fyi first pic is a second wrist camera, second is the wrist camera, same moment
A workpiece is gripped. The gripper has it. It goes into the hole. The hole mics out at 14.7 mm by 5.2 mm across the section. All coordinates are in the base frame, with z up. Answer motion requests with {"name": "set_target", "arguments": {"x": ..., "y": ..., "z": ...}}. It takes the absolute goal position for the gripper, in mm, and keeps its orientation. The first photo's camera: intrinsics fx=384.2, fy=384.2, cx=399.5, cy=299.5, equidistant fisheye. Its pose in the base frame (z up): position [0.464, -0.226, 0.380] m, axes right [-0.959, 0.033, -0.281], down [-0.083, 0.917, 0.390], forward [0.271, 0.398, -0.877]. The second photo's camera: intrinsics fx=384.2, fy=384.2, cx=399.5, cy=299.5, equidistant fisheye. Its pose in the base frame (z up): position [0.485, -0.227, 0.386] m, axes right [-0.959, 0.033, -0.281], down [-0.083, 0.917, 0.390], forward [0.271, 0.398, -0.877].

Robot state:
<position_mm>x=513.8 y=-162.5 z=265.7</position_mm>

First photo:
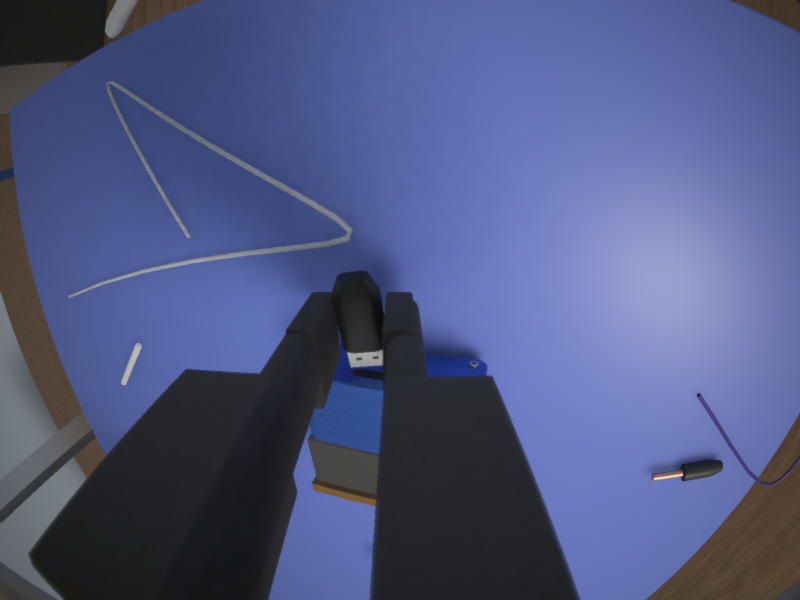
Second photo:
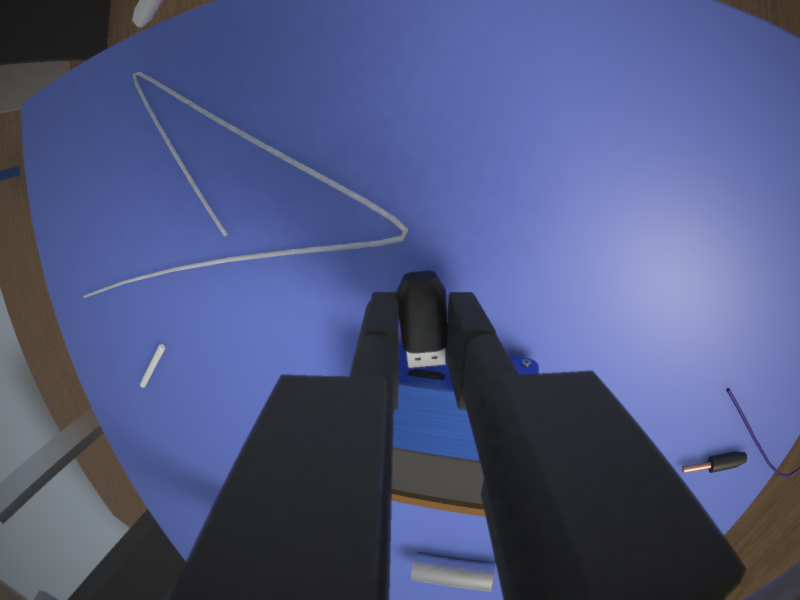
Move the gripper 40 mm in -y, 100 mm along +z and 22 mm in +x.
{"name": "set_target", "arguments": {"x": 535.8, "y": -202.5, "z": 365.7}}
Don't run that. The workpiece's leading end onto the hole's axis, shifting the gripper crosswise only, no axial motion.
{"name": "set_target", "arguments": {"x": 513.6, "y": -162.5, "z": 266.5}}
